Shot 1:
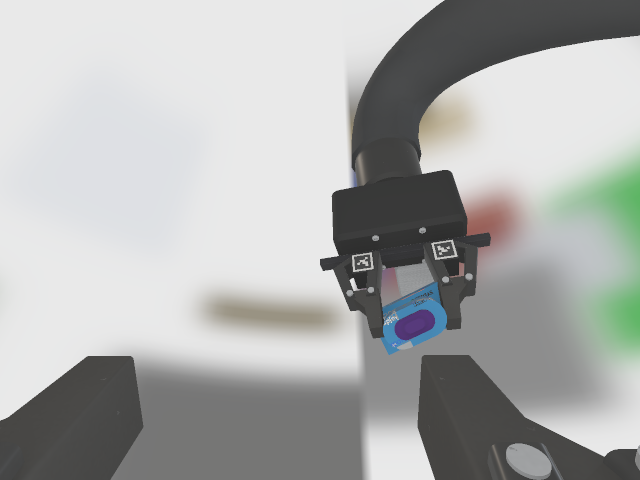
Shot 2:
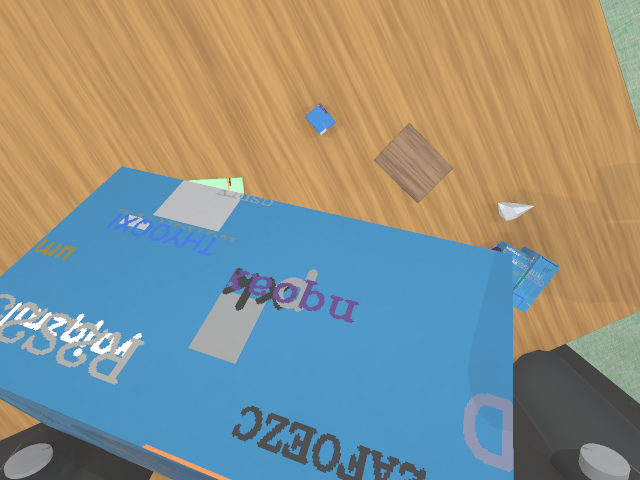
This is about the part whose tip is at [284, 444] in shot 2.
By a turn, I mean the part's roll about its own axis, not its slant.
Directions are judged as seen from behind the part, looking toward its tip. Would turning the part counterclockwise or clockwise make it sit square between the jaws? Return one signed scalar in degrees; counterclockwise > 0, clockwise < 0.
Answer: 19
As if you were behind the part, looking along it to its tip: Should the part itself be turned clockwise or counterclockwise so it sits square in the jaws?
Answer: Counterclockwise
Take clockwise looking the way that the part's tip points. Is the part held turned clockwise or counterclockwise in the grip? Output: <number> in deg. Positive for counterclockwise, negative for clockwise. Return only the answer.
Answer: -19
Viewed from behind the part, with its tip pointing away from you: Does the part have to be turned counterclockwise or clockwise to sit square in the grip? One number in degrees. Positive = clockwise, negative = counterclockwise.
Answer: -19
